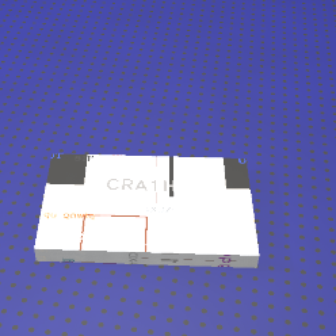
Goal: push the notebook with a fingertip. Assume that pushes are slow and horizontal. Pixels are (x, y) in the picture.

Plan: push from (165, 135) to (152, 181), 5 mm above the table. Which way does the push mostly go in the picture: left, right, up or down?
down

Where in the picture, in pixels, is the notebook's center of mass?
(147, 206)

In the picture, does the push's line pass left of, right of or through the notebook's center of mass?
Through it

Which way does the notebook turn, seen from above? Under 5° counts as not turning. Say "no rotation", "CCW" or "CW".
no rotation
